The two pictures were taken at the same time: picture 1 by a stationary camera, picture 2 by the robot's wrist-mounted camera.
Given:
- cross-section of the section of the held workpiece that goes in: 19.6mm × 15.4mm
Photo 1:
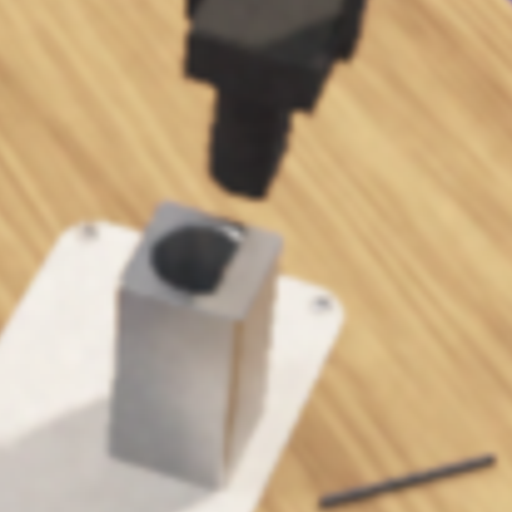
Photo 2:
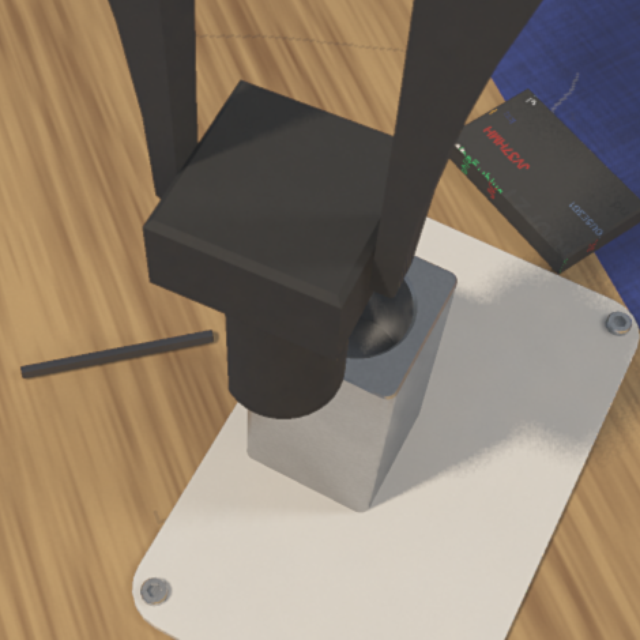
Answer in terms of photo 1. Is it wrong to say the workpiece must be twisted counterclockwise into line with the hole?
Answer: Yes

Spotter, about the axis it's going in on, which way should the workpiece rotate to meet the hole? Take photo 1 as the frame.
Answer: Clockwise

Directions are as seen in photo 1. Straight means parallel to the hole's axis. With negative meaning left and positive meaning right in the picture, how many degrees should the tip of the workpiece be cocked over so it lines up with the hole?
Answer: 1.6°

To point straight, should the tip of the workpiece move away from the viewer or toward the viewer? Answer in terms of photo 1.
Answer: toward

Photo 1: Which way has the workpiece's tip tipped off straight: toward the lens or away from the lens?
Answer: Away from the lens, by 2.7°.

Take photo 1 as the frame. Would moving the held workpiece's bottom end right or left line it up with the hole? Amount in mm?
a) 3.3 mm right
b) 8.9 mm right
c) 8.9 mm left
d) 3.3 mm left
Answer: c

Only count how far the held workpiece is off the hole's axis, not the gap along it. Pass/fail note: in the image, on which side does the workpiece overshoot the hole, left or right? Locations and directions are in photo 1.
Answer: Right

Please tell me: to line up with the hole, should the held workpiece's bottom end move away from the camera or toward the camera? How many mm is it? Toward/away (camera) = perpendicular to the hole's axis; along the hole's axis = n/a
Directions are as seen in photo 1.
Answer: 18.6 mm toward

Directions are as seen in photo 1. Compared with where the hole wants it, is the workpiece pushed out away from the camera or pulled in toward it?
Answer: Pushed out
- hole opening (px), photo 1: (200, 257)
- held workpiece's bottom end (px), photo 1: (252, 167)
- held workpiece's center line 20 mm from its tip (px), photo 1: (261, 98)
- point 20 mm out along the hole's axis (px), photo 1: (206, 187)
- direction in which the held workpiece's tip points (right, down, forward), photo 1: [-0.08, 0.74, 0.67]
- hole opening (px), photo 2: (354, 302)
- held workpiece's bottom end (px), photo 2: (283, 364)
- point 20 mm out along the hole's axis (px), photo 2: (364, 239)
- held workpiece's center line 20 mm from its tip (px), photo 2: (285, 295)
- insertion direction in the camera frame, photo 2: [0.00, 0.49, 0.87]
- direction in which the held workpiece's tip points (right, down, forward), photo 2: [0.02, 0.53, 0.85]
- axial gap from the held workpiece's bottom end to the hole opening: 9.2 mm
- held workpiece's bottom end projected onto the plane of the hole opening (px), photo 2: (281, 389)
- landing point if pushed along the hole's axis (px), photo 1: (249, 199)

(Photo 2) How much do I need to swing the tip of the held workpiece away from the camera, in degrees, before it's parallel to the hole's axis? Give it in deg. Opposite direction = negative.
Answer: 2.8

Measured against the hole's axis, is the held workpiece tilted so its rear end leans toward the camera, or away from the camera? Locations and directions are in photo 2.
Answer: away
